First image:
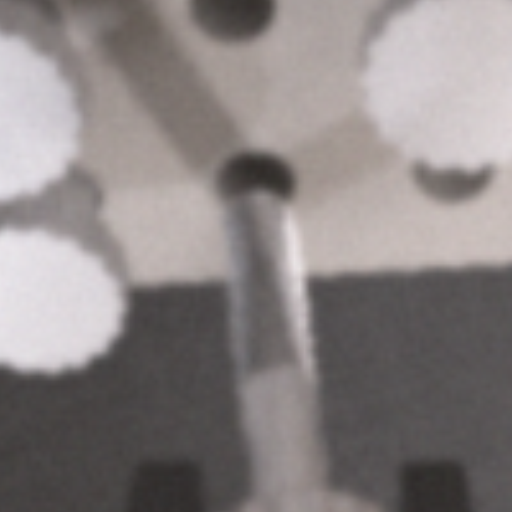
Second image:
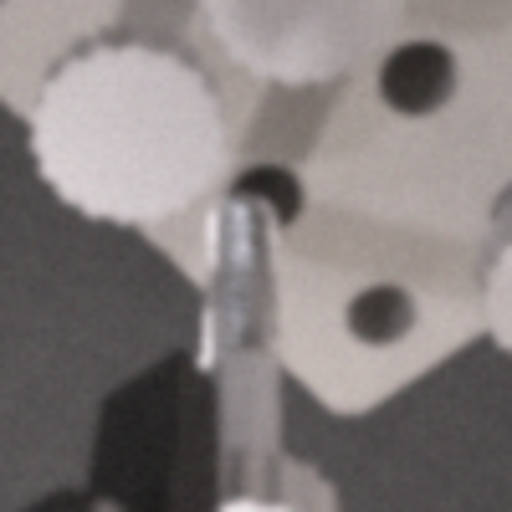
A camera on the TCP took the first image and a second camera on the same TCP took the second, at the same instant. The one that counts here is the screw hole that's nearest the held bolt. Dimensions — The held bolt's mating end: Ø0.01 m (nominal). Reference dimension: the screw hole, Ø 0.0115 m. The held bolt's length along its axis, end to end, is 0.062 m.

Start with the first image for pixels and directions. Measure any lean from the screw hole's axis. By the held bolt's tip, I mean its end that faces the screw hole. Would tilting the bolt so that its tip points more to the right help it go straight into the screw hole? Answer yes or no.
yes
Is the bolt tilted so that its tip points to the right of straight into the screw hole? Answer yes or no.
no
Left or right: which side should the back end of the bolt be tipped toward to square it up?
Left
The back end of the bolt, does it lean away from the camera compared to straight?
Yes
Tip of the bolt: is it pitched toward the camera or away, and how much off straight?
Toward, 8°
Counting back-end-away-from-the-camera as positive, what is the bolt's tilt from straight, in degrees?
8 degrees
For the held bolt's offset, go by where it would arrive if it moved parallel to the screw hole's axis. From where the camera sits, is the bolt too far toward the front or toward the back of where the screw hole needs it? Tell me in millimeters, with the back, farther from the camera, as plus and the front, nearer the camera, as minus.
+4.2 mm
